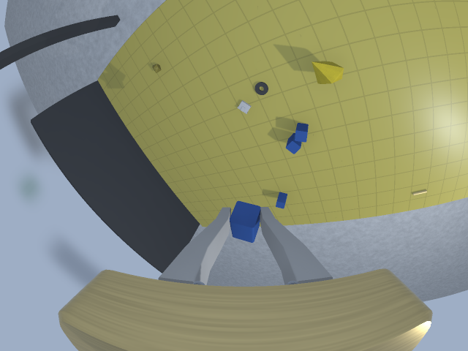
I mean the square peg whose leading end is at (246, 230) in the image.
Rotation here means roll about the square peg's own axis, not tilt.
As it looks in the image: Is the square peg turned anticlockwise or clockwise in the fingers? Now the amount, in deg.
Clockwise, 18°
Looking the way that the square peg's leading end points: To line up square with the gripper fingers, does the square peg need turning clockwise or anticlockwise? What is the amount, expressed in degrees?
Anticlockwise, 18°
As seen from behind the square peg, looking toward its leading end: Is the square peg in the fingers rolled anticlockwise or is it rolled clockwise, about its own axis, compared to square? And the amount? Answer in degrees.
Clockwise, 18°
